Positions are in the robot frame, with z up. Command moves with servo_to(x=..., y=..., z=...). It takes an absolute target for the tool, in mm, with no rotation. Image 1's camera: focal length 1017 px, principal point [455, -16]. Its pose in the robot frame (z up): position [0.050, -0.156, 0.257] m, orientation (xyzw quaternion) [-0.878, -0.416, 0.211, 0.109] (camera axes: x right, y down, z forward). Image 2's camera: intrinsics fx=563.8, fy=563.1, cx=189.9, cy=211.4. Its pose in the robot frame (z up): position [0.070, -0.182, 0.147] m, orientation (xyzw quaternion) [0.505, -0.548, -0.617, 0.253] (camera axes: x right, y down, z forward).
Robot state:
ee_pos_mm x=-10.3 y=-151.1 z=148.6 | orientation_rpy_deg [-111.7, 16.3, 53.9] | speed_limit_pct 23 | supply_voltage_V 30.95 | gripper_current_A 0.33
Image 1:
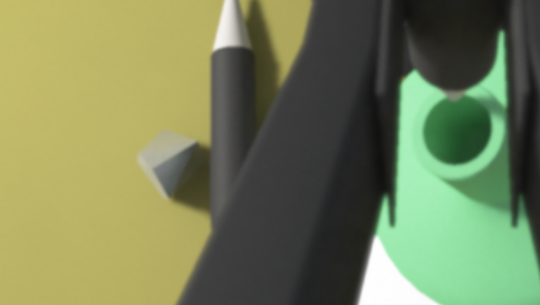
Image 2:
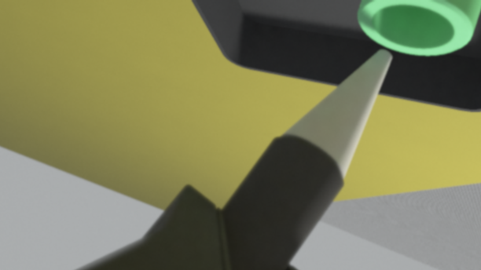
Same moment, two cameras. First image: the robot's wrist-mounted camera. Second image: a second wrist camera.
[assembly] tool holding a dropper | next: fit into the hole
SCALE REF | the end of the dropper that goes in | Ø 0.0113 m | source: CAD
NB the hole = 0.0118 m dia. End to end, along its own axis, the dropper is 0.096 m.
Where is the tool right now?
x=-10.3 y=-151.1 z=148.6
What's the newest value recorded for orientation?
[-111.7, 16.3, 53.9]
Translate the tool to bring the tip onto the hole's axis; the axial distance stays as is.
servo_to(x=-6.3, y=-154.3, z=148.6)
